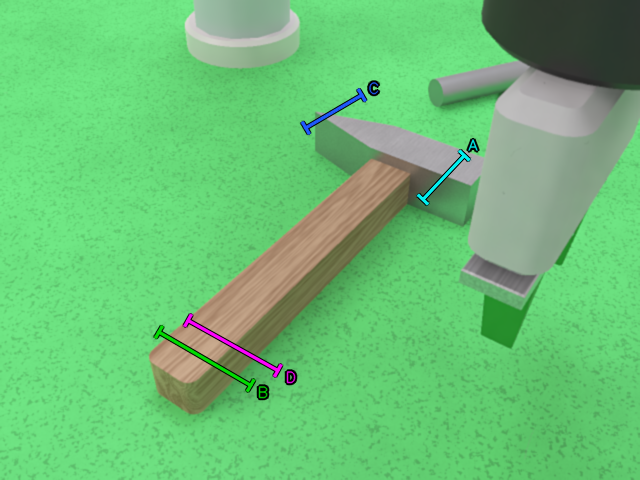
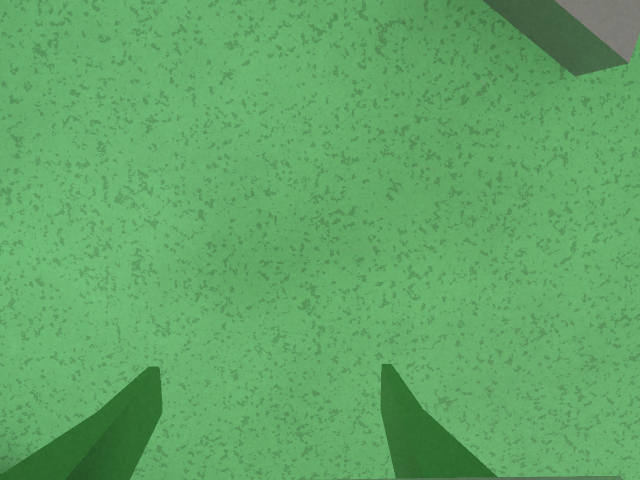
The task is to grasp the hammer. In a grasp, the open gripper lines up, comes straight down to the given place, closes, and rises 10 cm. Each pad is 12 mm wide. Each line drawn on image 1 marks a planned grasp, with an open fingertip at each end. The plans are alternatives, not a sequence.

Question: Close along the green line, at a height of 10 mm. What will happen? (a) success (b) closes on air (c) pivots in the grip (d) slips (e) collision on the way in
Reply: c

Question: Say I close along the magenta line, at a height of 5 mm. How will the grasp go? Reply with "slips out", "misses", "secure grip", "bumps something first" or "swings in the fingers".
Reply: swings in the fingers

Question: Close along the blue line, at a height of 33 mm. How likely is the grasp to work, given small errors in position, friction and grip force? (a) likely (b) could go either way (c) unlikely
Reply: c
